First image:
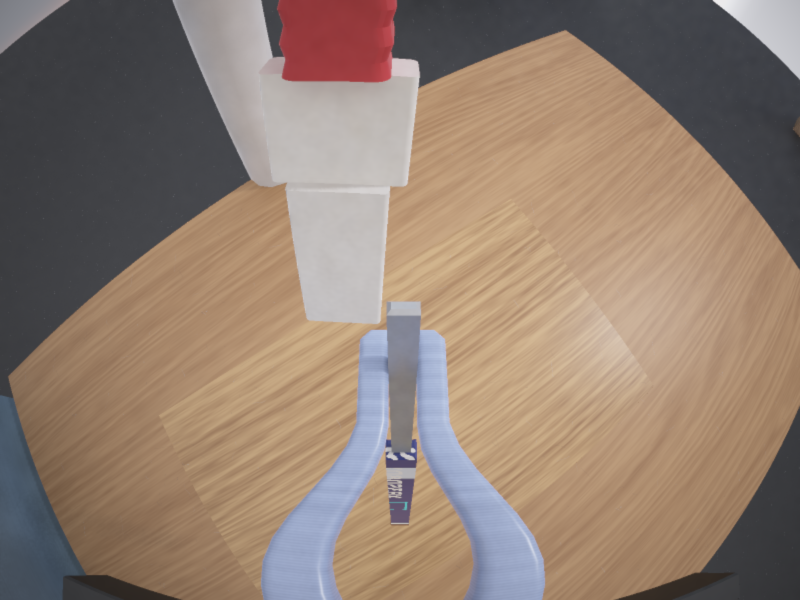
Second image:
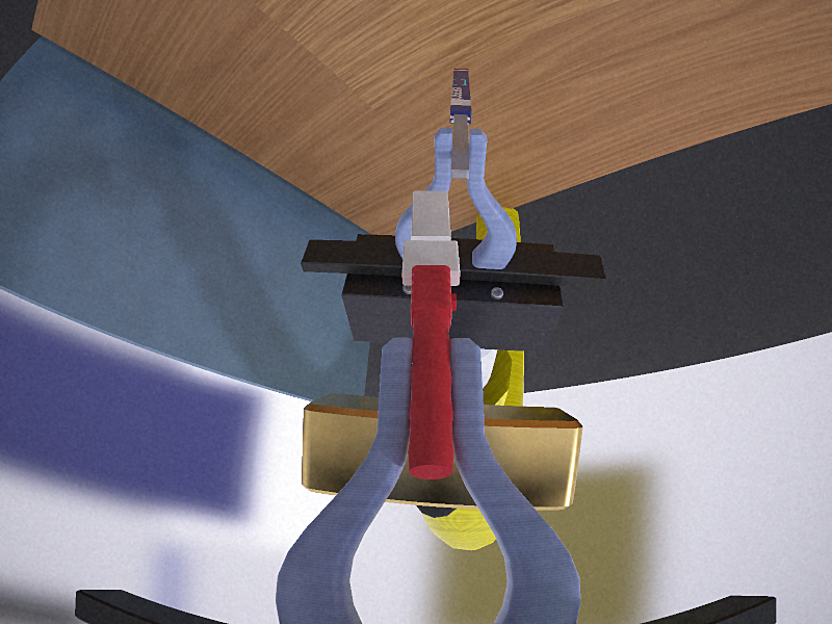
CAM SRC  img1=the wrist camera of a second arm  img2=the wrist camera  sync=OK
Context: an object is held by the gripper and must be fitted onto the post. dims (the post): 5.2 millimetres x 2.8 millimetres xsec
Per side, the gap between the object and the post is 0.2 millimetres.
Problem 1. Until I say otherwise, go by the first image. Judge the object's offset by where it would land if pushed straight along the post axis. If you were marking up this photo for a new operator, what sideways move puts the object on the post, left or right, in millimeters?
Right, 8 mm

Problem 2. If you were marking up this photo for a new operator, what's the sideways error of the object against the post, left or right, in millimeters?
Left, 8 mm

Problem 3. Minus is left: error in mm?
-8 mm

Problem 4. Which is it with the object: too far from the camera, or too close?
Too close to the camera, 5 mm.

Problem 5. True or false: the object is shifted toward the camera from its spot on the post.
True

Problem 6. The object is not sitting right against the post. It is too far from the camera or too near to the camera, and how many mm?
Too near to the camera, by 5 mm.

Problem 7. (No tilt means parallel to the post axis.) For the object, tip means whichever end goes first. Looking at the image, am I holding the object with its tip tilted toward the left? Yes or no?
Yes

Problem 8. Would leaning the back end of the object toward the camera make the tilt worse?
Yes
